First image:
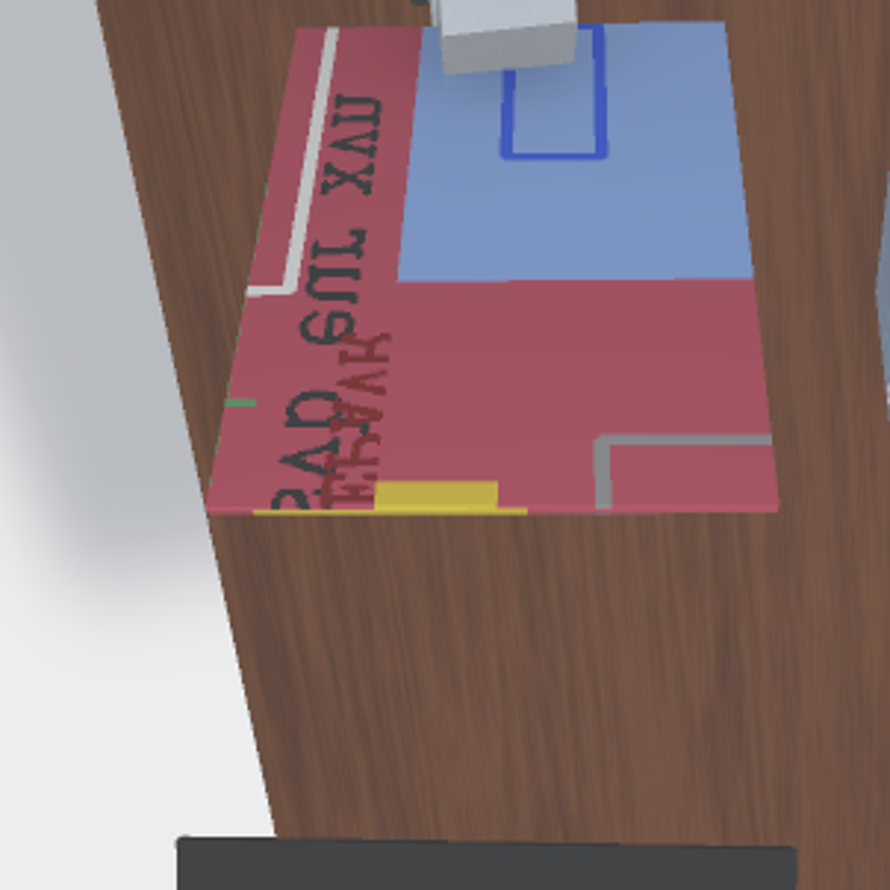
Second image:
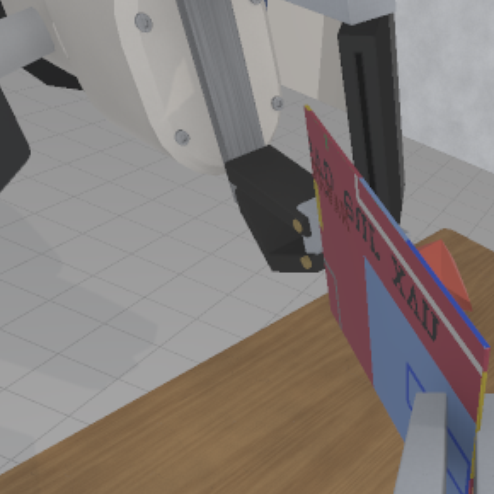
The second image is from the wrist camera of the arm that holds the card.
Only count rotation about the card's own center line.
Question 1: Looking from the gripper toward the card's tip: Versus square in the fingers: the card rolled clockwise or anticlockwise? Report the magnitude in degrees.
3 deg clockwise
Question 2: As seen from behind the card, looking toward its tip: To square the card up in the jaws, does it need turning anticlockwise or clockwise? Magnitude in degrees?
3 deg anticlockwise
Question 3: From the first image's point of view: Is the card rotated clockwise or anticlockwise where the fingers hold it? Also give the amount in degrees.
3 deg anticlockwise
